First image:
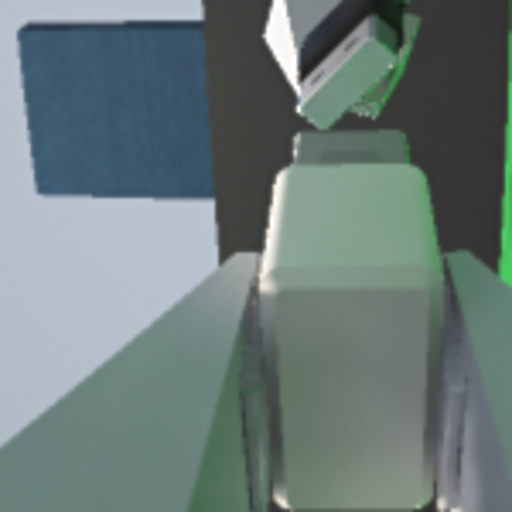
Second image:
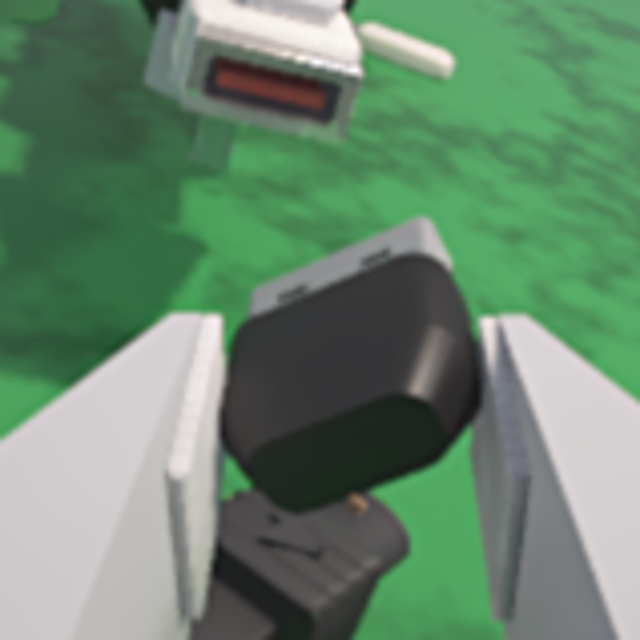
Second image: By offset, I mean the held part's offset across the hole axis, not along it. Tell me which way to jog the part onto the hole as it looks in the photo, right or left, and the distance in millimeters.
Left, 4 millimeters
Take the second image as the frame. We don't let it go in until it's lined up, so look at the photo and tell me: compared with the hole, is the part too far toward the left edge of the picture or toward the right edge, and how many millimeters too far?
Toward the right edge, 4 mm
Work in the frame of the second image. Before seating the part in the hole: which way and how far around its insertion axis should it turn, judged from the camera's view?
clockwise 42°
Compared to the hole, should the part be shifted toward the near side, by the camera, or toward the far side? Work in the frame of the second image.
Toward the near side, 1 mm.
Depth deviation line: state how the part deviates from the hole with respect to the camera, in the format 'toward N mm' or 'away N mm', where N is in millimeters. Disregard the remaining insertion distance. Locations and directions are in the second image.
away 1 mm
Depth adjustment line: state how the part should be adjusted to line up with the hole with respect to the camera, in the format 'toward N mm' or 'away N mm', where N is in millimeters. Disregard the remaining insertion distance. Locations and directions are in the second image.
toward 1 mm
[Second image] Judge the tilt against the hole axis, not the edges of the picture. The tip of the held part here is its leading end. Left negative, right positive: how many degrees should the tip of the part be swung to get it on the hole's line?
-8°
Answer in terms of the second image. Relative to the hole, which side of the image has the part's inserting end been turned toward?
Right
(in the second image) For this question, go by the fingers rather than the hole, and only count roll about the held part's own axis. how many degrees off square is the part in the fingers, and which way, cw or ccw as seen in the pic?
27° ccw
